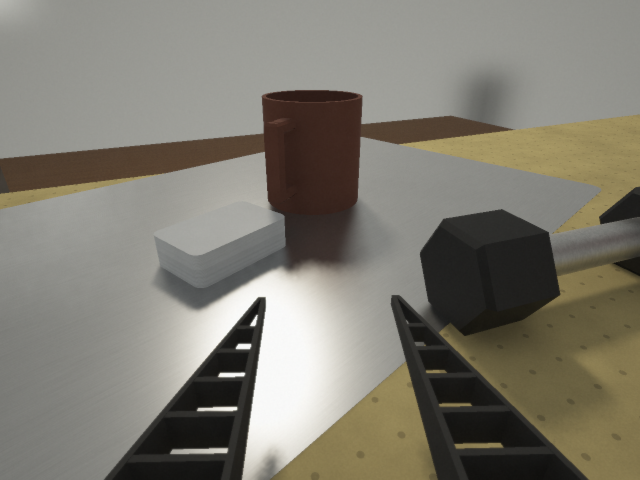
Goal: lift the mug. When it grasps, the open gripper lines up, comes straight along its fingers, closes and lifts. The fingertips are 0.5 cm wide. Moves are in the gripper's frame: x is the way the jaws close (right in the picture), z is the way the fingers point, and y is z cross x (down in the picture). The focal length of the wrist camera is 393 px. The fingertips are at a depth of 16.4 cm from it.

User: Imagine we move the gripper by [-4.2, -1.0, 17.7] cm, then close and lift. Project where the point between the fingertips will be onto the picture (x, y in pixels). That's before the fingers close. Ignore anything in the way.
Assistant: [267, 160]

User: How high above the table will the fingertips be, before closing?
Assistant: 5.0 cm

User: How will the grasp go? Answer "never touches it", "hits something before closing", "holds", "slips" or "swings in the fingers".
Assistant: holds

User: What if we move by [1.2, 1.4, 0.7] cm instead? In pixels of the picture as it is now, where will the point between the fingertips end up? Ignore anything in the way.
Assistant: [354, 315]

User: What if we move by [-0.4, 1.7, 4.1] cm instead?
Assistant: [318, 281]
